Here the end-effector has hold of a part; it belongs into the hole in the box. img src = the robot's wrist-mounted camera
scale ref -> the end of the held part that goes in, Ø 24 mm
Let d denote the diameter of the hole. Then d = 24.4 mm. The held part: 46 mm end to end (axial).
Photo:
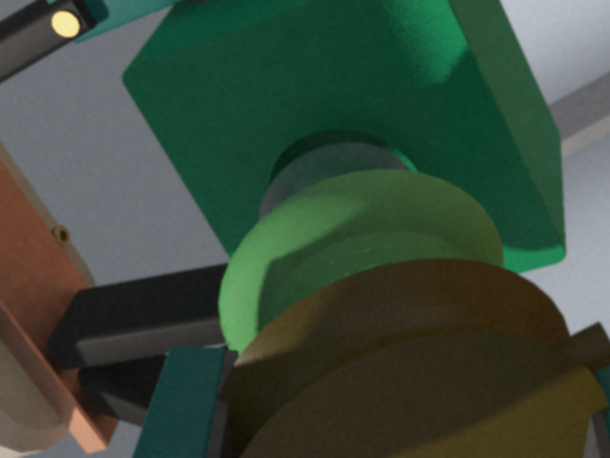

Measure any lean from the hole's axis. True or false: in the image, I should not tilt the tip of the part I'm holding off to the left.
True

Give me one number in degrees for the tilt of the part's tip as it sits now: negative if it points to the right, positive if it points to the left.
+22°

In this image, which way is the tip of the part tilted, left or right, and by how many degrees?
Left, 22 degrees

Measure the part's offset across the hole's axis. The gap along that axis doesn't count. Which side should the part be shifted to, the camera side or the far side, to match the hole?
The far side, 2 mm.

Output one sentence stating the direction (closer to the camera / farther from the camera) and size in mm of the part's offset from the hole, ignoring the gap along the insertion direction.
The part is 2 mm closer to the camera.

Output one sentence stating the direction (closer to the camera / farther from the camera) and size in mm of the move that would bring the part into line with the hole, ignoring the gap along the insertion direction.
Move it 2 mm farther from the camera.

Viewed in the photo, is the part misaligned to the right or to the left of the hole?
Left

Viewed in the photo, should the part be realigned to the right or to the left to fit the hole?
Right
